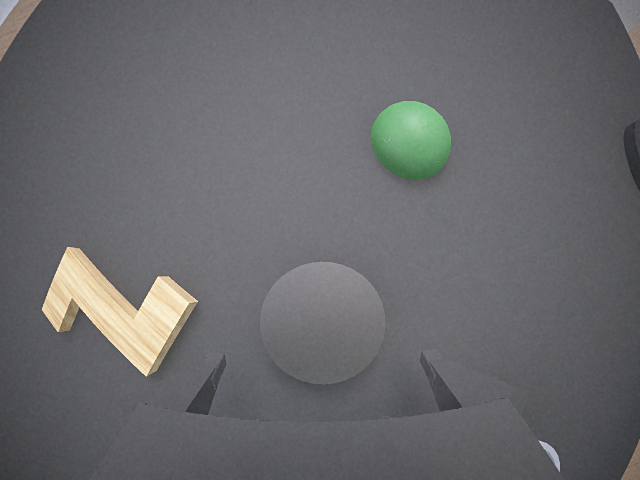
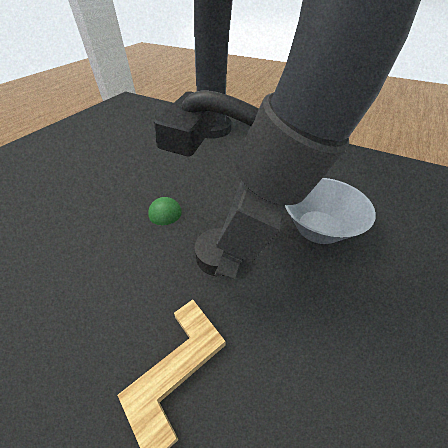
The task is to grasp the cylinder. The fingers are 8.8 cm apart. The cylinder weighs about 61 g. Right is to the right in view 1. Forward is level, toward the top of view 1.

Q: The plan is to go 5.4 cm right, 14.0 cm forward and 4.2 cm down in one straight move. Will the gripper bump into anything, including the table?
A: Yes.
